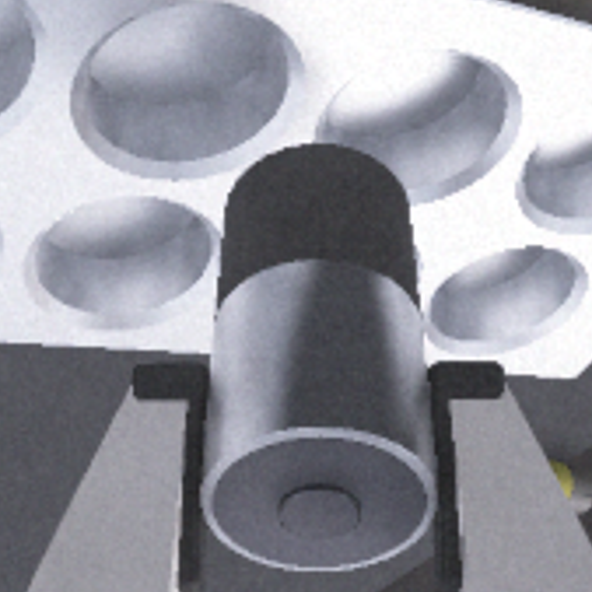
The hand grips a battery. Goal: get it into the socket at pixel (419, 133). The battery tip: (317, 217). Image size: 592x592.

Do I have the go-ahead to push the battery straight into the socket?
No. Tilt the battery's tail end 8° right and 12° farther from the camera, pivoting on its tip. Move the battery 17.8 mm right and 4.9 mm farther from the camera. Then slide it straight in.
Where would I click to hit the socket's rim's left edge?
(328, 162)
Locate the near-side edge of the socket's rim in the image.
(401, 65)
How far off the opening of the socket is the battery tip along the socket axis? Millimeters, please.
14.3 mm
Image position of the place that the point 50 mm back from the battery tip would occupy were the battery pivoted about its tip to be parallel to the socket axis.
(404, 537)
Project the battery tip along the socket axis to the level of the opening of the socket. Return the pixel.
(298, 148)
